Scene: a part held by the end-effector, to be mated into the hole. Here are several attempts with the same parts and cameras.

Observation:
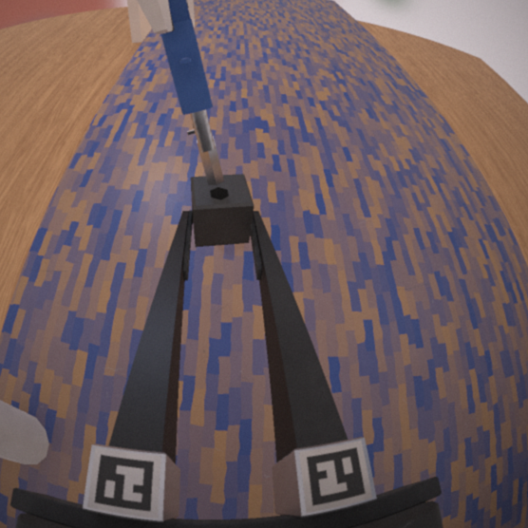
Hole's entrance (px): (219, 193)
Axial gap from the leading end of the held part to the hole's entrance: 4.2 mm

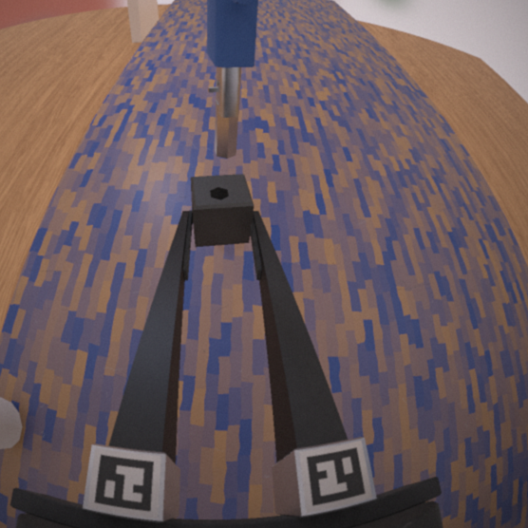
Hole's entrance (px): (219, 193)
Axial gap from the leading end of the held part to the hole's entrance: 26.4 mm

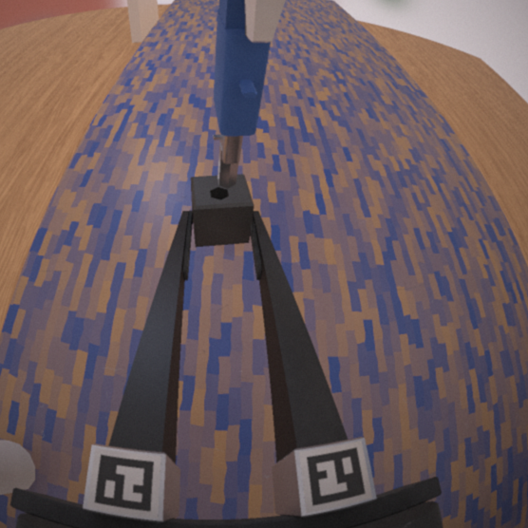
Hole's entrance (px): (219, 193)
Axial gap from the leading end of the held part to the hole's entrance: 8.9 mm
